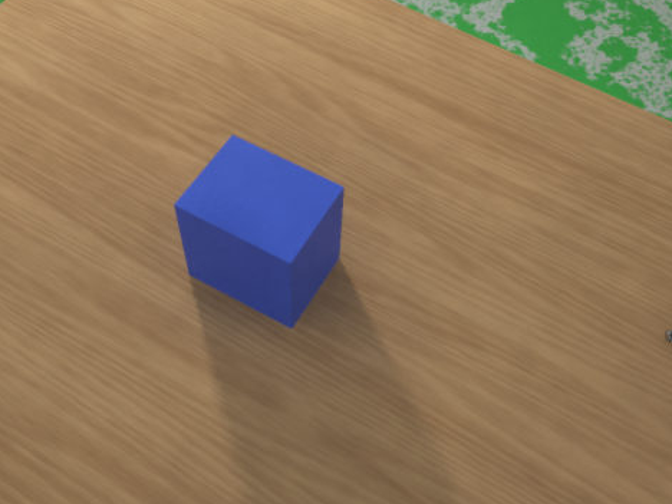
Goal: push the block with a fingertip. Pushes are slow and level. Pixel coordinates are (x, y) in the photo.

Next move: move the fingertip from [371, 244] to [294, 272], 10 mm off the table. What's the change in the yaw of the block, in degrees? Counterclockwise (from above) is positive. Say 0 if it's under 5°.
-17
